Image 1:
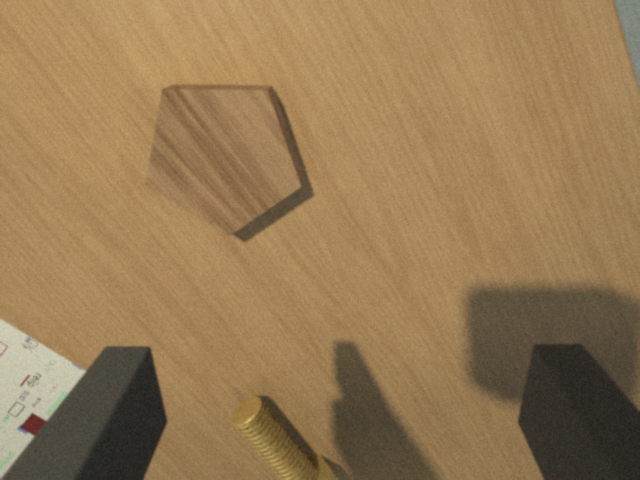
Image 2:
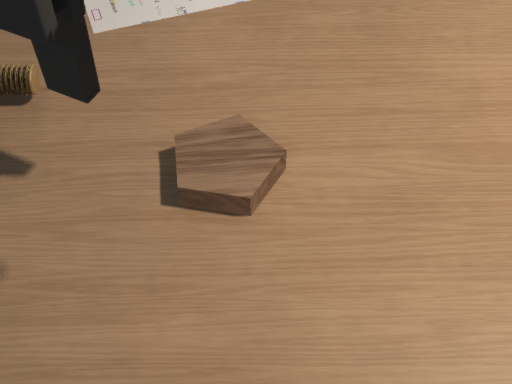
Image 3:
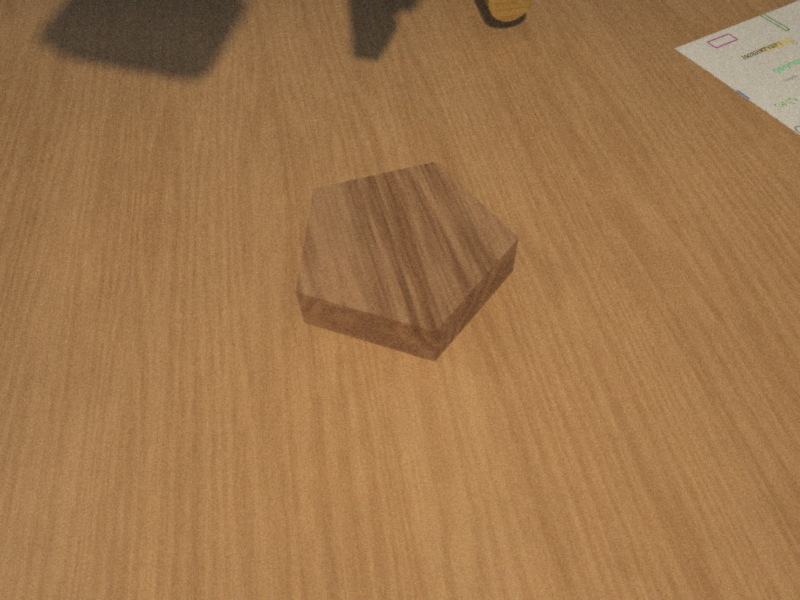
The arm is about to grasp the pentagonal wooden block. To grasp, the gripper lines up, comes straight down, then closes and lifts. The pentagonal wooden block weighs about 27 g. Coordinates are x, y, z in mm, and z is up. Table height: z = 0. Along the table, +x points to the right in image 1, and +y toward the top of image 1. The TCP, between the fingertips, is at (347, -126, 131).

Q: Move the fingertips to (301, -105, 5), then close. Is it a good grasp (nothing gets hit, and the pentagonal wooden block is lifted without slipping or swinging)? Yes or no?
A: Yes
